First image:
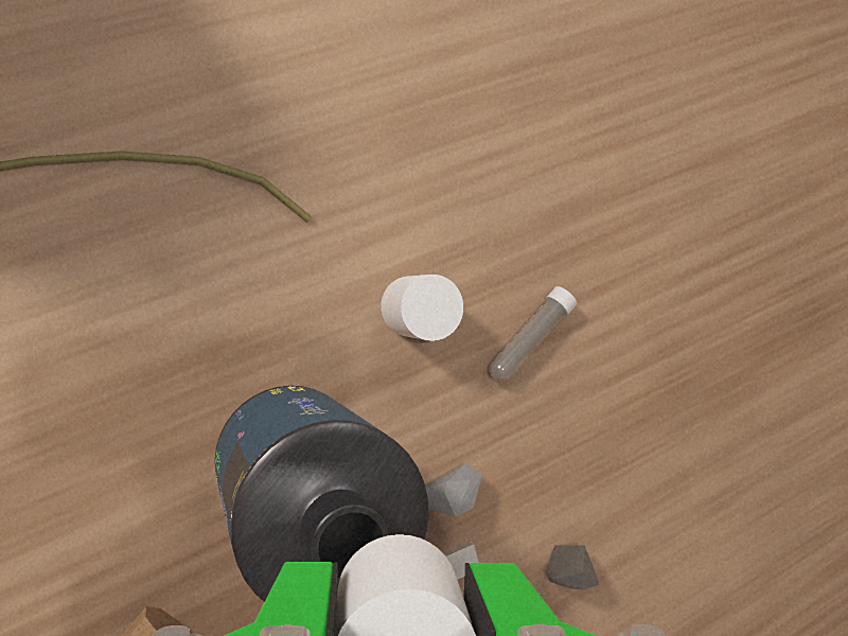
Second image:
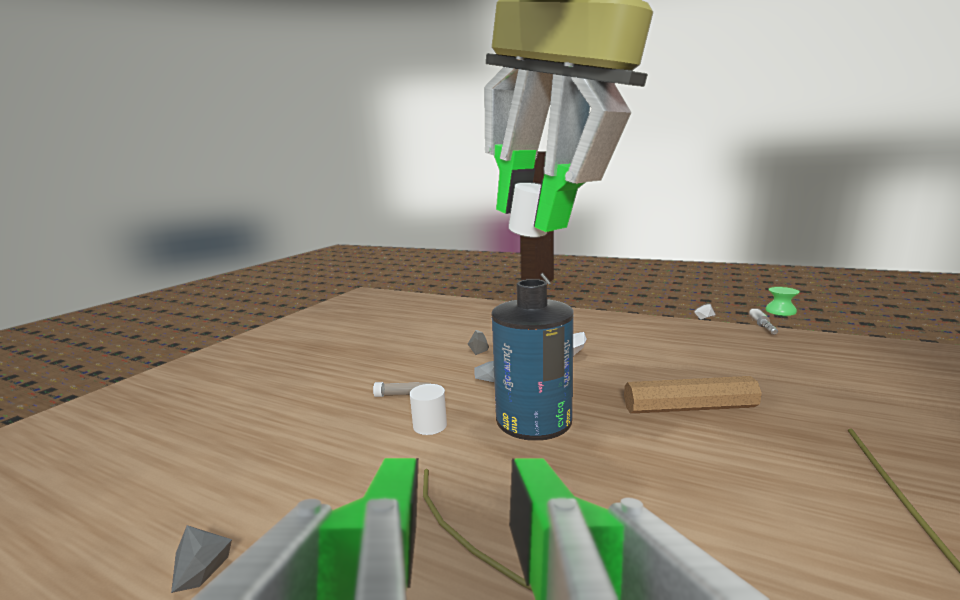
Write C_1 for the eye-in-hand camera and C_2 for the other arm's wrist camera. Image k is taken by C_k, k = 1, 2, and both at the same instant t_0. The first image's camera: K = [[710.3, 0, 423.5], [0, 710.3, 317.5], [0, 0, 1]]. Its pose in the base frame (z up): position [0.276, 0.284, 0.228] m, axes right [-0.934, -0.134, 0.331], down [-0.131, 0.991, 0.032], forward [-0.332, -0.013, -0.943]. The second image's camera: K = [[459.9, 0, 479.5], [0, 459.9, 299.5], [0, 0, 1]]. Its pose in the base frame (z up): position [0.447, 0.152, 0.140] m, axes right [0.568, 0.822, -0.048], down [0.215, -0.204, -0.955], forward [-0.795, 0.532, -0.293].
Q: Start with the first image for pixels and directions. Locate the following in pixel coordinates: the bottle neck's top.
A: [351, 545]
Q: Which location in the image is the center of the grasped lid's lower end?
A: [398, 594]
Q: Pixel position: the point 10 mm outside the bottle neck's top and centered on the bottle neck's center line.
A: [361, 560]
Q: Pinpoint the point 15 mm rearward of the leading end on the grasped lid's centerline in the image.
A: [402, 629]
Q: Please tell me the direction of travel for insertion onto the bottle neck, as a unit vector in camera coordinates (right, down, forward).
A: [-0.33, -0.03, 0.94]
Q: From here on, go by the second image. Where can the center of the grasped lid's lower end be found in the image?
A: [527, 230]
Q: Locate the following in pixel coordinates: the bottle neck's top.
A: [531, 282]
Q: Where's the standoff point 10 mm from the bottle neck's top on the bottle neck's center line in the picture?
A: [531, 267]
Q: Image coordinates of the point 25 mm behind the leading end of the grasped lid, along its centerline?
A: [534, 190]
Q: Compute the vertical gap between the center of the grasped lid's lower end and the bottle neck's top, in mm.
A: 34.3 mm
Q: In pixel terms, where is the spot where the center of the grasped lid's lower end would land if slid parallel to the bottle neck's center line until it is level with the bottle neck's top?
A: [528, 283]
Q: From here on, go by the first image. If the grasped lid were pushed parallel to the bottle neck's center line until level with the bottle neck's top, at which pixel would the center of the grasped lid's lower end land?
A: [356, 537]
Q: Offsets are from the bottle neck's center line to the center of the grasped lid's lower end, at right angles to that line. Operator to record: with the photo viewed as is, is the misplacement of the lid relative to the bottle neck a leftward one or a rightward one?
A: Rightward
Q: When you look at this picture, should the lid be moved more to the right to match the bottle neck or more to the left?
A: left
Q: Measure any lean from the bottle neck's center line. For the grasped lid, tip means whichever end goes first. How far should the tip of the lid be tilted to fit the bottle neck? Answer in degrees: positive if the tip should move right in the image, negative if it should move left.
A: -14°
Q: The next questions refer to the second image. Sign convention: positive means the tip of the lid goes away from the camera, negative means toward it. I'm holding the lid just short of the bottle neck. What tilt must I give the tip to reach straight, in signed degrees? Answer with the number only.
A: -10
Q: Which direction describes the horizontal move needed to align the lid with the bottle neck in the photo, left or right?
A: Right
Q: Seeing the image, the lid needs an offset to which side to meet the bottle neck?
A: The right
